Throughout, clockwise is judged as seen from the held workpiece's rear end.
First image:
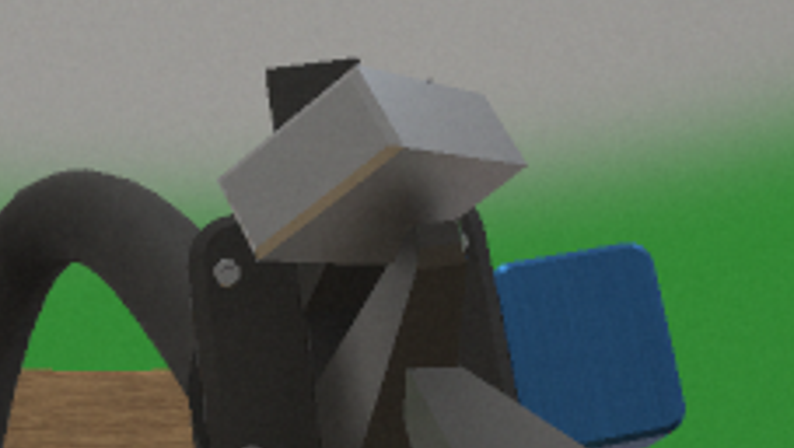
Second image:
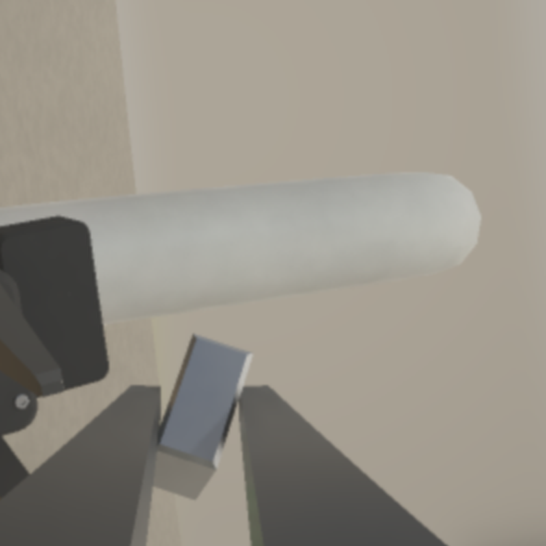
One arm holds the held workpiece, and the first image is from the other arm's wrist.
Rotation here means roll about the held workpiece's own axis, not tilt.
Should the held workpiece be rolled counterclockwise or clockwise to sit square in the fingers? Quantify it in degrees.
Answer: Counterclockwise, 17°
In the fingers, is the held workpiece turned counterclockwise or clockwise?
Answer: Clockwise
